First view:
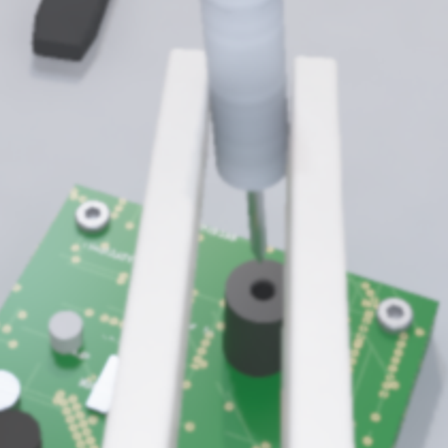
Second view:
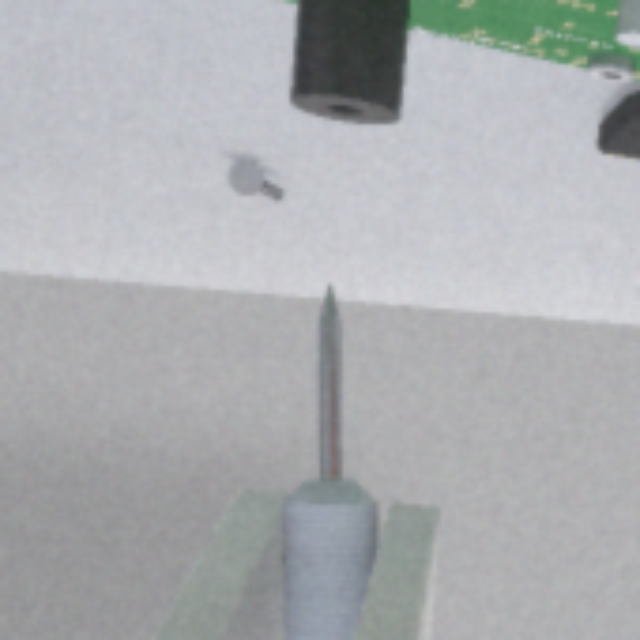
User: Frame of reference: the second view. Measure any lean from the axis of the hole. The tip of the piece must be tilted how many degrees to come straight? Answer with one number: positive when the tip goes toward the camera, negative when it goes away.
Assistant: +1.6°
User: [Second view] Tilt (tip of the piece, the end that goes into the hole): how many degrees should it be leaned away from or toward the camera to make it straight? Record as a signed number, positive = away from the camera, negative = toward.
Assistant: -1.6°
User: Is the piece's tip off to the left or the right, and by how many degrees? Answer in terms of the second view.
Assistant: The left, 4.8°
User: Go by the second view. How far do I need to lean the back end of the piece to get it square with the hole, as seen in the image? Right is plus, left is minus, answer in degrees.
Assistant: -4.8°
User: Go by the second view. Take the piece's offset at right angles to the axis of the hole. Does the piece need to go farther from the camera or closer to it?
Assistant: Farther from the camera, by 8 mm.
